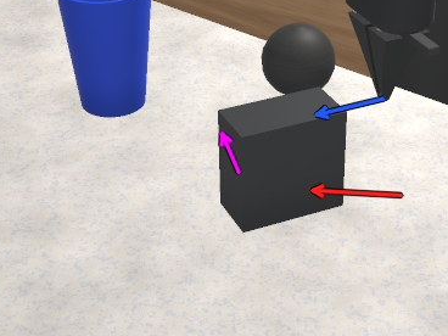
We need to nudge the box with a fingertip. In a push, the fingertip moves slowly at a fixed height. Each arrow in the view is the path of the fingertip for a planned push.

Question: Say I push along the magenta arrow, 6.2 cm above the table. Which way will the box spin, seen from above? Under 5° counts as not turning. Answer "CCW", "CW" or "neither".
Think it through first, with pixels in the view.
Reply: The push goes from (238, 172) to (222, 134).
In the view, it goes mostly up.
The center of mass is at (281, 158). Projected to the push's height, it's at (282, 135).
The push's line passes left of the center of mass.
Pushing up, left of the center of mass, turns it clockwise.
Answer: CW
